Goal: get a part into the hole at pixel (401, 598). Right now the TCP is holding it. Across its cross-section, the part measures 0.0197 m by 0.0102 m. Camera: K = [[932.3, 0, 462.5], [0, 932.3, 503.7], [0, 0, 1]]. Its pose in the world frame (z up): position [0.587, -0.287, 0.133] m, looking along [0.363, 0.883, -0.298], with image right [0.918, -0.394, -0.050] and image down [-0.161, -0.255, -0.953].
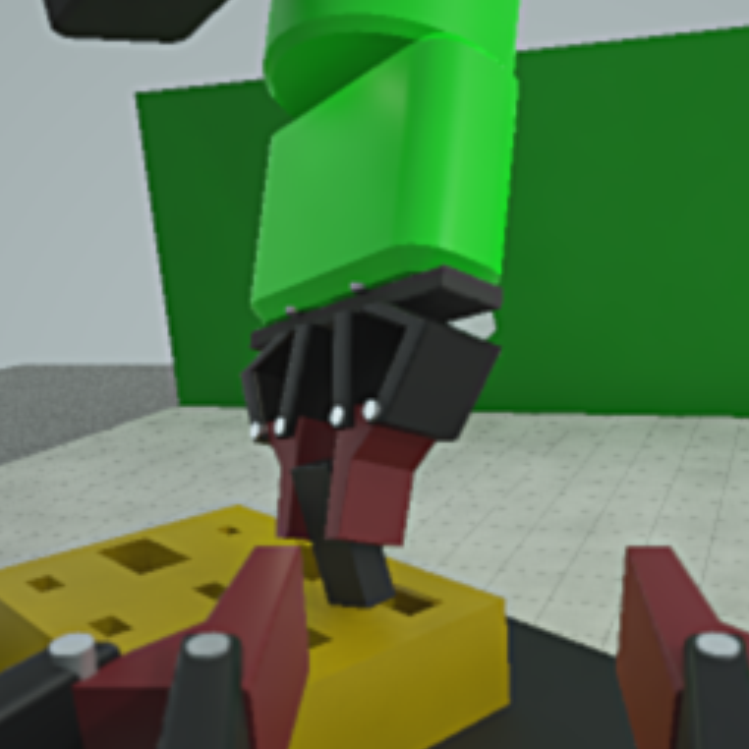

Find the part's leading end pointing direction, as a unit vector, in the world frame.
[0.13, -0.19, -0.97]
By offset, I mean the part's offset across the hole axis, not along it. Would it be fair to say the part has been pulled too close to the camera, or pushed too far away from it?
pulled
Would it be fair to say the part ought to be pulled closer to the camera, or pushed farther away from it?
pushed
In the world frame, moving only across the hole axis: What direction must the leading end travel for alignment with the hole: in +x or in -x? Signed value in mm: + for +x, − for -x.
+12.6
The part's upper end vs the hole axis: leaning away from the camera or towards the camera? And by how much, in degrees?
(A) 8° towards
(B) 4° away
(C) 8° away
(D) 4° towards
C
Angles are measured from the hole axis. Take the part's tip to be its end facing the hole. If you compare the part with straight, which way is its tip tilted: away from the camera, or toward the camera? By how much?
Toward the camera, 8 degrees
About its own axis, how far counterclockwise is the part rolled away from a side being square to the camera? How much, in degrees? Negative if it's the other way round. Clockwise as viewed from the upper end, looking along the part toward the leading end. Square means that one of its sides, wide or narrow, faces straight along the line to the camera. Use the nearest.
+32
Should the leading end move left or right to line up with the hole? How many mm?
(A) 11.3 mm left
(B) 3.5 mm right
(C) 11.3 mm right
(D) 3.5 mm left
C
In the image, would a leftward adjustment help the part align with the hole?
No
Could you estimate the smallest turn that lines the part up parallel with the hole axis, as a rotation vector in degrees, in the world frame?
[11, 8, 0]
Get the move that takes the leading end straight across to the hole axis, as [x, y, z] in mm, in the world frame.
[12.6, 2.5, 0.0]
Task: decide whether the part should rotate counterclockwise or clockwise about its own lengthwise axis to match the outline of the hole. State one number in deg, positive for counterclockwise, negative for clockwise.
0
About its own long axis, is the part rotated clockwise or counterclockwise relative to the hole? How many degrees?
0°
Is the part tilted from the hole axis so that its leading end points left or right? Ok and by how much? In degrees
Right, 10°
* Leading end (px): (362, 601)
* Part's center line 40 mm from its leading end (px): (324, 465)
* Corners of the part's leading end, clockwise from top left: (330, 605), (356, 593), (394, 597), (368, 609)
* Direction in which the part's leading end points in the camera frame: [0.24, 0.95, 0.17]
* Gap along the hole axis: 2.9 mm
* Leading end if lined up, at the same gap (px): (400, 589)
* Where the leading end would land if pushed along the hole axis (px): (362, 610)
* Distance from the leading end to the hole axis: 12.8 mm
